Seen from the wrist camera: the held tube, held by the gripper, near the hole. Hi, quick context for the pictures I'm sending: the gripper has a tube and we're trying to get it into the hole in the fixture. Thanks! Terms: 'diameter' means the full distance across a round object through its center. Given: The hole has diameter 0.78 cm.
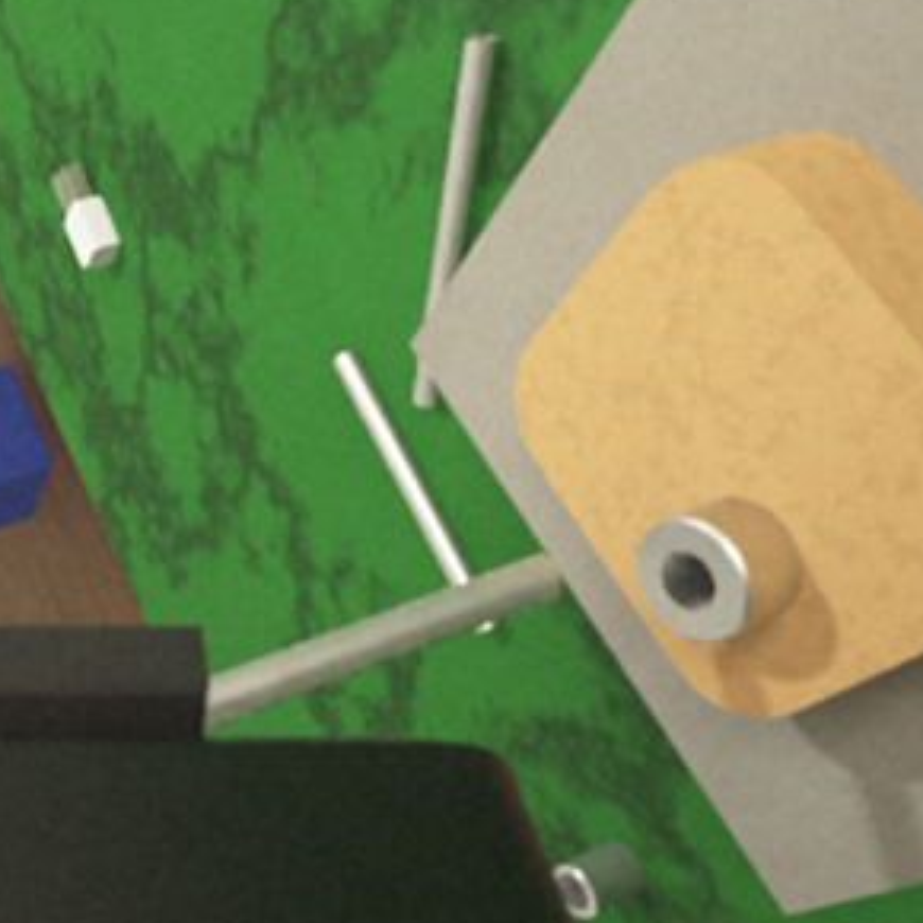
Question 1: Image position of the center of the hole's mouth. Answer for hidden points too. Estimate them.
(687, 581)
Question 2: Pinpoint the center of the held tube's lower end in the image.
(547, 576)
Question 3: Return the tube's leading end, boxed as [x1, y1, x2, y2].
[532, 553, 562, 598]
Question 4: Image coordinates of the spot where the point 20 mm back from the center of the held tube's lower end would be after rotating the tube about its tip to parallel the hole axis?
(419, 627)
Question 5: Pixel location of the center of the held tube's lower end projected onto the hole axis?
(617, 611)
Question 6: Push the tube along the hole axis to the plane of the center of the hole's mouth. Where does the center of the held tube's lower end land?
(615, 549)
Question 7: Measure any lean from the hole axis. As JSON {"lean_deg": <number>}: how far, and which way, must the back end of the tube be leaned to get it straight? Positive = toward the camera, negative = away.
{"lean_deg": 11}
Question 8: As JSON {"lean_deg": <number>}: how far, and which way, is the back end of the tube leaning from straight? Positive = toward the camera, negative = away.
{"lean_deg": -11}
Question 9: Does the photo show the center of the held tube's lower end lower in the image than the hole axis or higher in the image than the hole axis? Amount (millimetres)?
7.1 mm higher
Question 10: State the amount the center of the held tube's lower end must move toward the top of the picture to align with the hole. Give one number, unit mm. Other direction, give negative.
-7.1
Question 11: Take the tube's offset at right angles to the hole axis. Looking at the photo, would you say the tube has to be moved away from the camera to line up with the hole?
No
